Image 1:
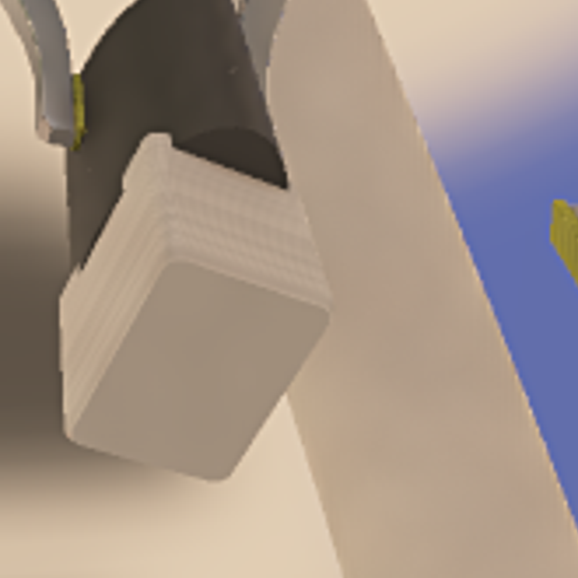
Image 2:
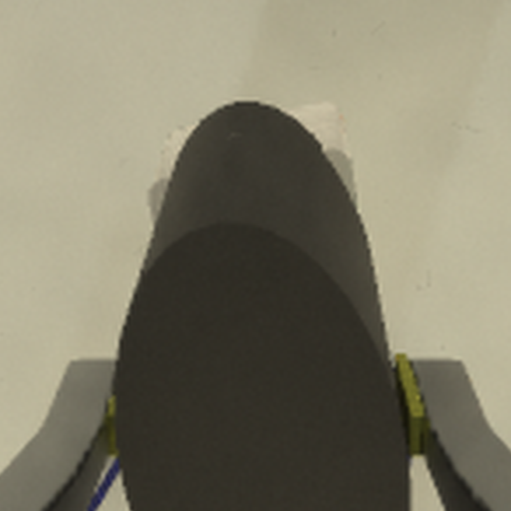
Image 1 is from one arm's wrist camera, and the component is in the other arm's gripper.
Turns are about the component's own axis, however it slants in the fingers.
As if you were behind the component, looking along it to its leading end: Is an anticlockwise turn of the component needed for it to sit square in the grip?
No
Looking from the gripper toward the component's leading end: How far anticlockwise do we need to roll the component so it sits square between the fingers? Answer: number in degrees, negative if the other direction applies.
-10
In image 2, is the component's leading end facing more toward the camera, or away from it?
Away
